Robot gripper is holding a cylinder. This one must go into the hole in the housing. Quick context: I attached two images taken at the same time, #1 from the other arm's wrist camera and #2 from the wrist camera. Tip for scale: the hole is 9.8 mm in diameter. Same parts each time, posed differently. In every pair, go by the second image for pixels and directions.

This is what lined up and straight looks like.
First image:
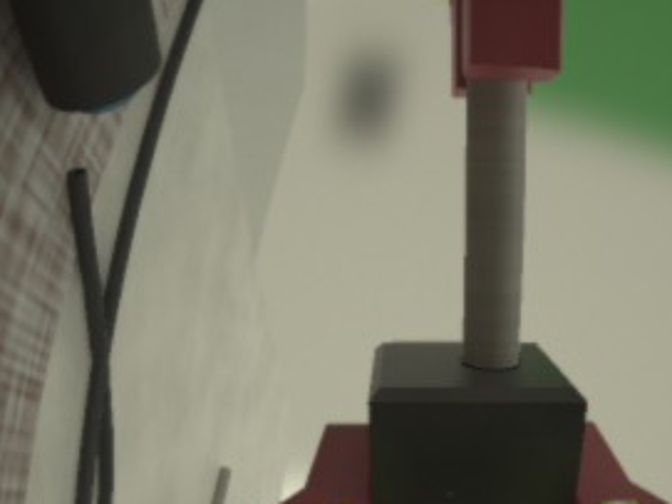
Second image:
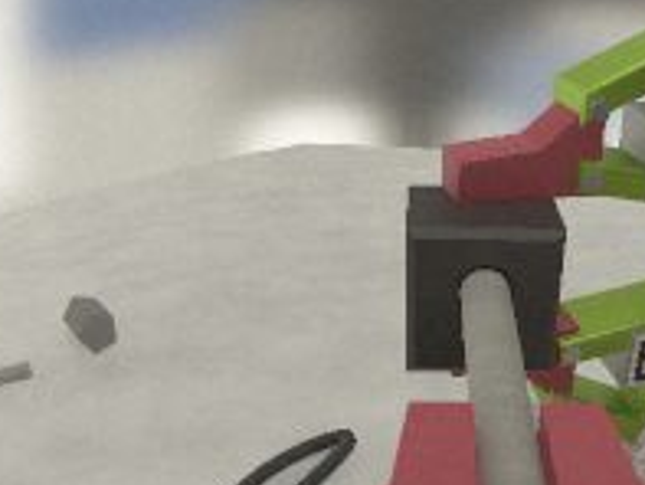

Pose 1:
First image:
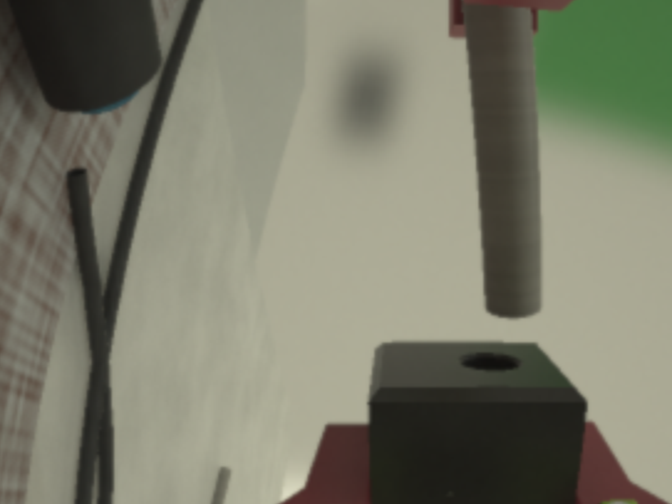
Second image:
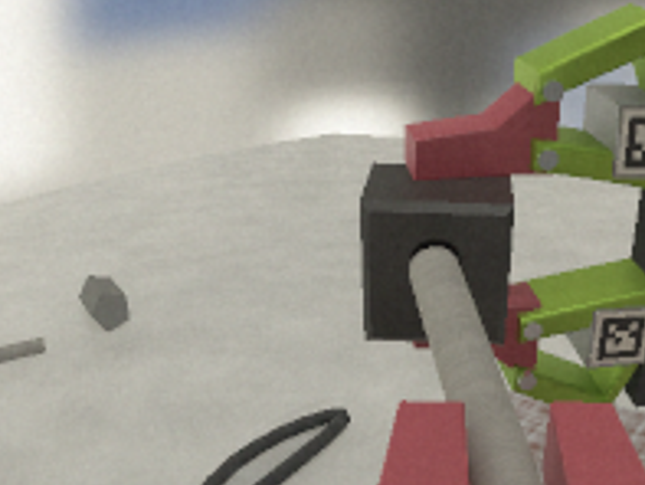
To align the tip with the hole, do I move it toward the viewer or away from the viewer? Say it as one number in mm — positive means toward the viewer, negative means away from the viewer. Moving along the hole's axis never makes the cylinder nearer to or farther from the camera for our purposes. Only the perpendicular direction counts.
-3.6
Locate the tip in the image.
[433, 268]
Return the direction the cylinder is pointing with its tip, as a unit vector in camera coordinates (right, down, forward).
[-0.18, -0.68, 0.71]
